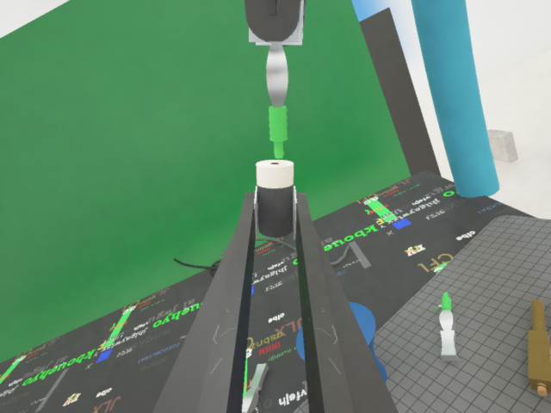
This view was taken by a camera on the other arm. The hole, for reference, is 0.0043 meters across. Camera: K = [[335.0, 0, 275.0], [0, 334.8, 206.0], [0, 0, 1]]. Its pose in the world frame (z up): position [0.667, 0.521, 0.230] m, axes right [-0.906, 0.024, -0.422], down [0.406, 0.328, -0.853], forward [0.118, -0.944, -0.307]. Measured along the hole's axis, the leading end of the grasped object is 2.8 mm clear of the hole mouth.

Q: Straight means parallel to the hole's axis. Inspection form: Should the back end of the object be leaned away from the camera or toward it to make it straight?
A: The back end should be leaned 6° away from the camera.
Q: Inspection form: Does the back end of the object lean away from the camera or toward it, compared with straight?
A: The back end leans 6° toward the camera.
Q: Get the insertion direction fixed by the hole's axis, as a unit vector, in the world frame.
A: [0.41, 0.00, -0.91]
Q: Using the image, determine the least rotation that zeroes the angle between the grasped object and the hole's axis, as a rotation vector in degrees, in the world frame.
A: [6, -1, 3]
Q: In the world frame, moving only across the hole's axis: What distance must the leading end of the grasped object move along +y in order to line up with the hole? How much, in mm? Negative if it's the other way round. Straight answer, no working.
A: 0
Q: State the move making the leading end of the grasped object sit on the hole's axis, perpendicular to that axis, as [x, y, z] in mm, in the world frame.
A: [1.8, -0.4, 0.8]
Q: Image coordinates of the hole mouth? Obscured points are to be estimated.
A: (274, 163)
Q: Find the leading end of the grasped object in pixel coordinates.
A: (279, 157)
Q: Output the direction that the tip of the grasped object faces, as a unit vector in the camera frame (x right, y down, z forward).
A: [0.03, 0.90, 0.43]
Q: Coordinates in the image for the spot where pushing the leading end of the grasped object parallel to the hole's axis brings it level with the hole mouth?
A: (279, 163)
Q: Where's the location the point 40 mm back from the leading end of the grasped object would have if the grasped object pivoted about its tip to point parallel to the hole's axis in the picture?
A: (278, 61)
